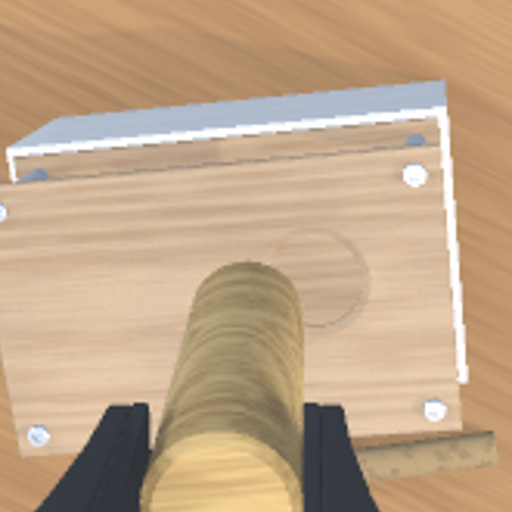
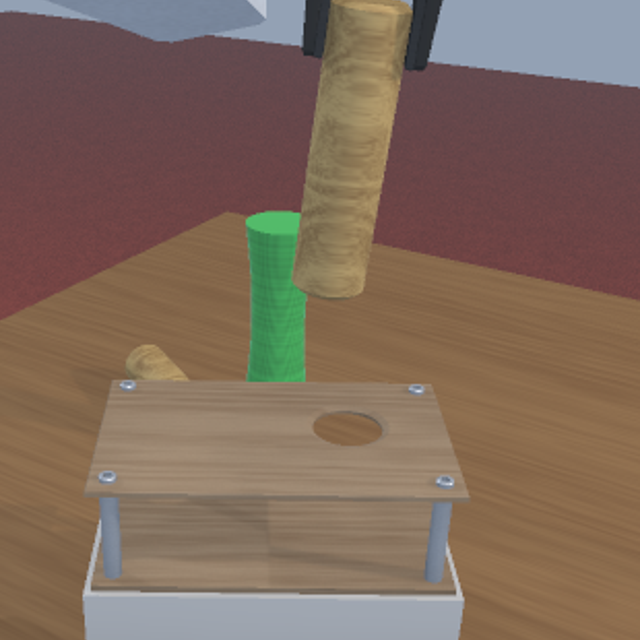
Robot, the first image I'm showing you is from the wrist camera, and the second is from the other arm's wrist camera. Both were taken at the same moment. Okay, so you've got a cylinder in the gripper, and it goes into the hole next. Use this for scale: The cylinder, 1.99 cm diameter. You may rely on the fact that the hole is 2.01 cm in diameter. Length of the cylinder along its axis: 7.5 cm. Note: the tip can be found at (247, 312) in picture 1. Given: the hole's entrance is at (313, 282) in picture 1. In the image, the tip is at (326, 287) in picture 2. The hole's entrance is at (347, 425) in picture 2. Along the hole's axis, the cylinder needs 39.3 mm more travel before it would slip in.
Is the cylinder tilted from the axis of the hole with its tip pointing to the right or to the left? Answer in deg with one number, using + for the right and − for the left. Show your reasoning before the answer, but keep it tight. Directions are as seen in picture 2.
Tip at (326, 287)
50 mm back along its center line: (356, 104)
If it were straight, that would be at (337, 102)
The difference has a component of 19.0 px to the right
At about 4.0 px/mm, that's 19.0 / 4.0 = 4.8 mm
Its rear end leans asin(4.8 / 50) = 6° that way, so its tip points to the left
Final answer: -6
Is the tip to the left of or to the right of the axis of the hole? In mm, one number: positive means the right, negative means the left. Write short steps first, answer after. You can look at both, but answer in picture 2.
Tip at (326, 287), hole at (347, 425)
Gap along the axis ≈ 39.3 mm
Pushed straight in, it lands at (319, 412)
Its miss has a component of 28.8 px to the left
Scale that way ≈ 3.47 px/mm
Offset = 28.8 / 3.47 = 8.3 mm
Final answer: -8.3
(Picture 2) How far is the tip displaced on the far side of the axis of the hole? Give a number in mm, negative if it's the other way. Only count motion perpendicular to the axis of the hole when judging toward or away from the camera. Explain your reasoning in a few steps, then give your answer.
Picture 2: tip at (326, 287), hole at (347, 425)
Picture 1: tip at (247, 312), hole at (313, 282)
Let g be the gap along the axis, d the offset away from picture 2's camera, and s the offset to the right in picture 2
s ≈ -8.3 mm
In picture 2 it looks 37.2 mm out along the axis: 0.87 g + 0.5 d + 0.01 s = 37.2
In picture 1 it looks 8.5 mm out along the axis: 0.31 g - 0.91 d - 0.26 s = 8.5
Solving: g = 39.2 mm, d = 6.4 mm
Final answer: 6.4
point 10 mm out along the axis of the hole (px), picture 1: (309, 297)
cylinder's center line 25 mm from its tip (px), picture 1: (240, 363)
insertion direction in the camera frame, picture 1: [0.09, -0.32, 0.94]
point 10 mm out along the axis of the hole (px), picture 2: (349, 394)
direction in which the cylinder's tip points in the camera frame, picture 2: [-0.11, 0.87, 0.48]
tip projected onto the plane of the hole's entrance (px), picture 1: (273, 252)
